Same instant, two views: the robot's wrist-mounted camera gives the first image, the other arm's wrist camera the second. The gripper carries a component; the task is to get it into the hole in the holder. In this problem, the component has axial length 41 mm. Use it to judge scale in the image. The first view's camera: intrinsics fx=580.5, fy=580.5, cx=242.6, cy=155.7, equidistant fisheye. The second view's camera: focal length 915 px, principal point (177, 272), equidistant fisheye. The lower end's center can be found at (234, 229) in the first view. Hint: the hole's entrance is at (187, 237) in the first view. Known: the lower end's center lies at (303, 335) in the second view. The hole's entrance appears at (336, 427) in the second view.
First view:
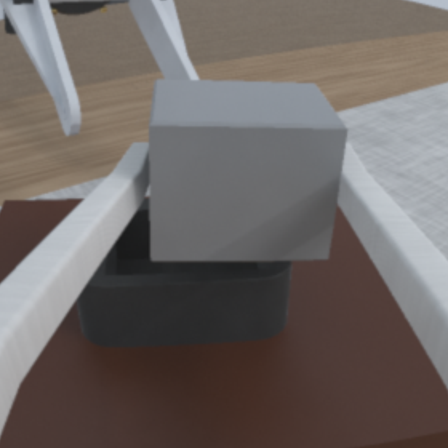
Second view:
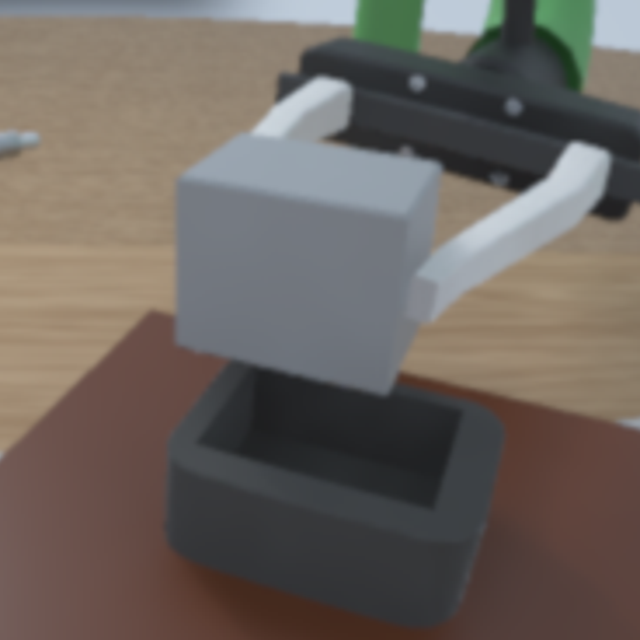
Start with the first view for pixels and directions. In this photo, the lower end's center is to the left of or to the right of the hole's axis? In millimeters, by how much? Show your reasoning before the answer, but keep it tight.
Lower end at (234, 229), hole at (187, 237)
Gap along the axis ≈ 12.0 mm
Pushed straight in, it lands at (234, 261)
Its miss has a component of 46.7 px to the right
Scale that way ≈ 3.12 px/mm
Offset = 46.7 / 3.12 = 15.0 mm
Answer: 15.0 mm right
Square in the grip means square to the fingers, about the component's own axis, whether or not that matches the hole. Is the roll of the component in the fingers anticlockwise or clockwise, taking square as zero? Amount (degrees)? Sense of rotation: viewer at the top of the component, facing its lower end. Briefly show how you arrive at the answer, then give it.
Across its lower end, its midline runs from (155, 228) to (311, 228)
Square in the fingers, that would run from (156, 223) to (313, 233)
So it's rolled about 7° anticlockwise
Answer: 7° anticlockwise
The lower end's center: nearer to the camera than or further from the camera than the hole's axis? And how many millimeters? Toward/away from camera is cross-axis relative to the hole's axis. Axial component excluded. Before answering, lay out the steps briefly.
The first view: lower end at (234, 229), hole at (187, 237)
The second view: lower end at (303, 335), hole at (336, 427)
Let g be the gap along the axis, d the offset away from the first view's camera, and s the offset to the right in the first view
s ≈ 15.0 mm
In the first view it looks 2.2 mm out along the axis: 0.84 g + 0.54 d - 0.03 s = 2.2
In the second view it looks 19.7 mm out along the axis: 0.82 g - 0.55 d + 0.15 s = 19.7
Solving: g = 12.0 mm, d = -13.8 mm
Answer: 13.8 mm nearer
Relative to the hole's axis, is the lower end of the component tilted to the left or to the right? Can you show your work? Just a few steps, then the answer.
Lower end at (234, 229)
30 mm back along its center line: (240, 136)
If it were straight, that would be at (236, 136)
The difference has a component of 3.9 px to the right
At about 3.61 px/mm, that's 3.9 / 3.61 = 1.1 mm
Its top leans asin(1.1 / 30) = 2° that way, so its lower end points to the left
Answer: left
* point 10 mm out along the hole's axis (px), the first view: (186, 211)
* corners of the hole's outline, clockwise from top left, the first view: (112, 210), (256, 205), (275, 268), (104, 275)
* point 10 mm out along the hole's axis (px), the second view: (342, 389)
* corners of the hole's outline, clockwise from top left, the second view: (257, 358), (463, 409), (433, 510), (194, 443)
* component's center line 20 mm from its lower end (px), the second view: (309, 257)
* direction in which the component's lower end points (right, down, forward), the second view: [0.00, 0.90, 0.43]
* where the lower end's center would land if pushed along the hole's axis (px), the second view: (298, 379)
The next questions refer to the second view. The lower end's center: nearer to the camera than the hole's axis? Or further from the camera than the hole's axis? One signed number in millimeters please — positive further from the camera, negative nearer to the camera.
+17.6
